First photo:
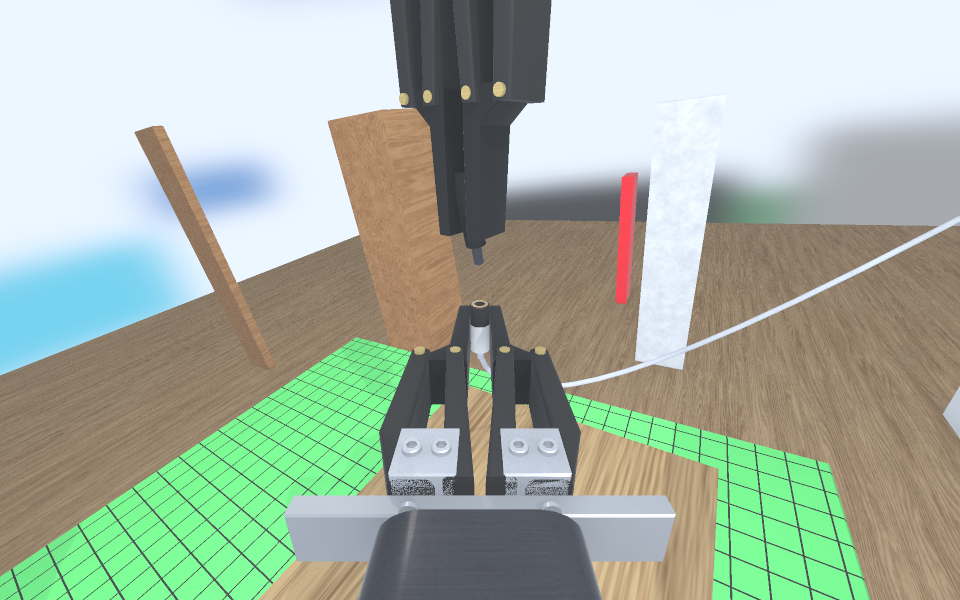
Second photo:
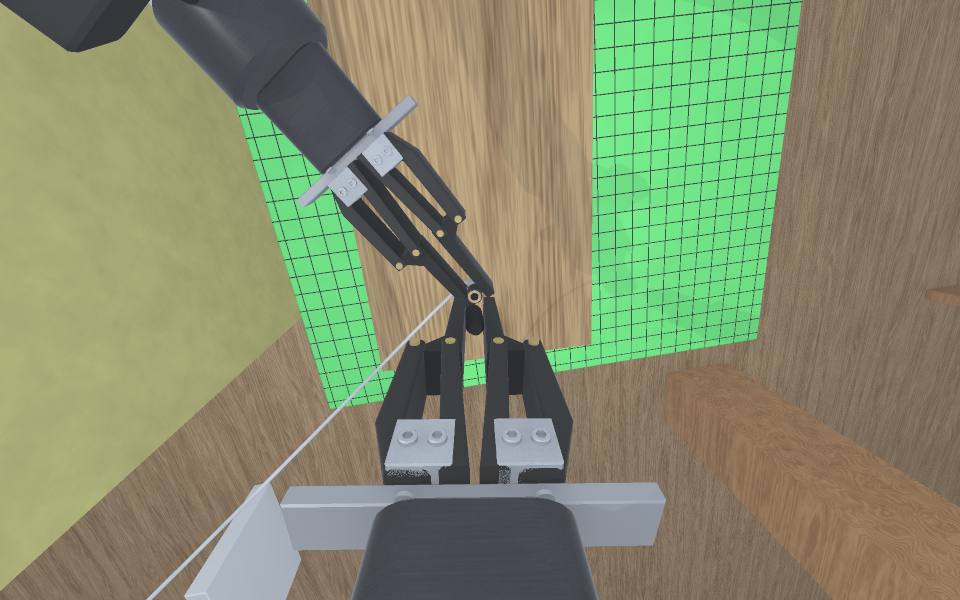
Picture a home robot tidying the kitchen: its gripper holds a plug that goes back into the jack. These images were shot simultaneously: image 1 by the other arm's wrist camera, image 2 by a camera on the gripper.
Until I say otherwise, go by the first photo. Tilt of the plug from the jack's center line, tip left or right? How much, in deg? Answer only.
8 deg right

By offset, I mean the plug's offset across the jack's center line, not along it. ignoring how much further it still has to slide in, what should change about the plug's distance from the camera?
make it farther

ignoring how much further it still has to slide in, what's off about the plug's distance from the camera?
it's too close

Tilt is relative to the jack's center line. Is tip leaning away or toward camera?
away

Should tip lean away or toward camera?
toward

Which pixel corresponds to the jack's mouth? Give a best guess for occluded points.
[479, 303]

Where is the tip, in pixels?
[479, 263]

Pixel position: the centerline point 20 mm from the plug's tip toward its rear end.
[472, 227]

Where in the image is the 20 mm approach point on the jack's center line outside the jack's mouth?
[479, 269]

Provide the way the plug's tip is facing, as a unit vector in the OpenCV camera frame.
[0.16, 0.83, 0.54]

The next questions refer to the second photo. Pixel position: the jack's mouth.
[474, 296]

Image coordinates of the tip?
[472, 308]

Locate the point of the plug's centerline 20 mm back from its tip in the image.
[473, 316]

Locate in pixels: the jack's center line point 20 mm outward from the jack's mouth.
[474, 308]

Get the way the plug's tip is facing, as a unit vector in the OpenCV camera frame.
[-0.05, -0.20, 0.98]

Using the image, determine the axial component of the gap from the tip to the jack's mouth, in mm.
23.8

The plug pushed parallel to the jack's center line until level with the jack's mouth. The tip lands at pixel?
[473, 295]

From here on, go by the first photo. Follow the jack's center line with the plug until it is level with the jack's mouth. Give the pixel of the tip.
[479, 305]

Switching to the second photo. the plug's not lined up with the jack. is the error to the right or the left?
to the left

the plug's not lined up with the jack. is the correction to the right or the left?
to the right
